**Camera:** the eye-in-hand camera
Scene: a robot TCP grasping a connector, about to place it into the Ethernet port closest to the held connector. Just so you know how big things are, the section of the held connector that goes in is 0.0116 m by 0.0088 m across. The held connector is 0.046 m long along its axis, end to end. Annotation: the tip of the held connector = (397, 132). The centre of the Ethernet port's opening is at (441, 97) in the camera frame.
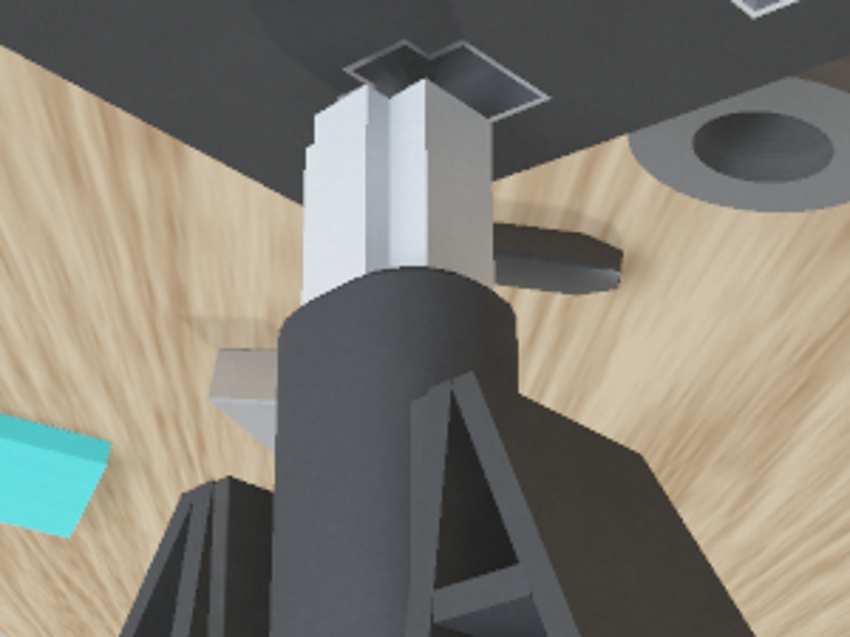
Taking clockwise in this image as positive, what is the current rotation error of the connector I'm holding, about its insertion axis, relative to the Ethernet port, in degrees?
+5°
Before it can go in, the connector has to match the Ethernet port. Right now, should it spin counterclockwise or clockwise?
counterclockwise
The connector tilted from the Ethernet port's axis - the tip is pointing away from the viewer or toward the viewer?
Away
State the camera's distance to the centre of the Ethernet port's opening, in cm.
11.8 cm
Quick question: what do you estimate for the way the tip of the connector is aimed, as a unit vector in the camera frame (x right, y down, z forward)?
[0.00, -0.94, 0.33]
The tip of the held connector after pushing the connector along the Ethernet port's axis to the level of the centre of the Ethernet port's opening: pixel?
(403, 100)
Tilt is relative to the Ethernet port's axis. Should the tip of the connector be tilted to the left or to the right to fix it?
The tip should be tilted to the right.
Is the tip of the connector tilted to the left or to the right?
The tip is tilted to the left.
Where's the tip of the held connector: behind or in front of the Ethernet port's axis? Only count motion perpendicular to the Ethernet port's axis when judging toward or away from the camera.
Behind
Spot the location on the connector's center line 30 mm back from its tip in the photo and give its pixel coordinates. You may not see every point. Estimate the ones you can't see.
(396, 532)
